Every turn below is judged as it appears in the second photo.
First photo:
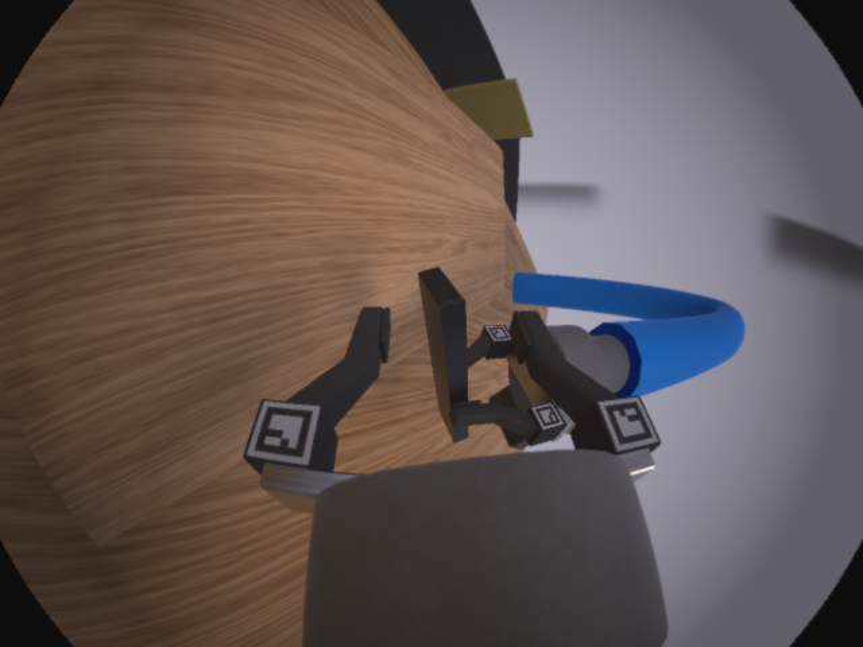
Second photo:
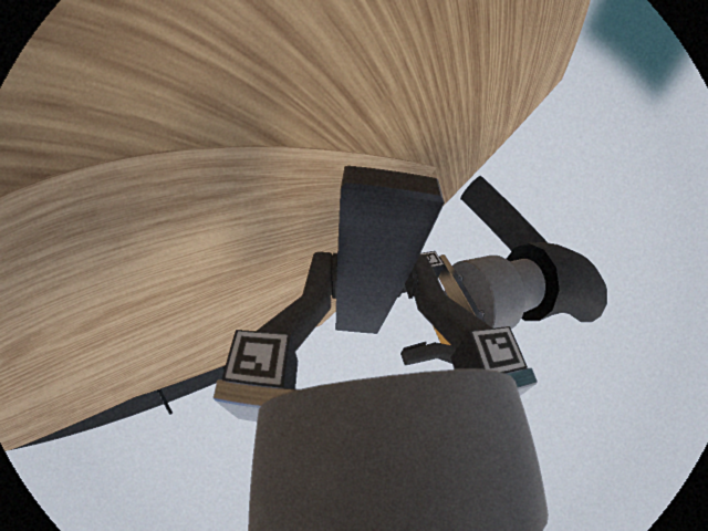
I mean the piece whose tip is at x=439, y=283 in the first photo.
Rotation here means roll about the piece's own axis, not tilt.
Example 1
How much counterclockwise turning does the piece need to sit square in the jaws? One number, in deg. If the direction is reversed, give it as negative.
5
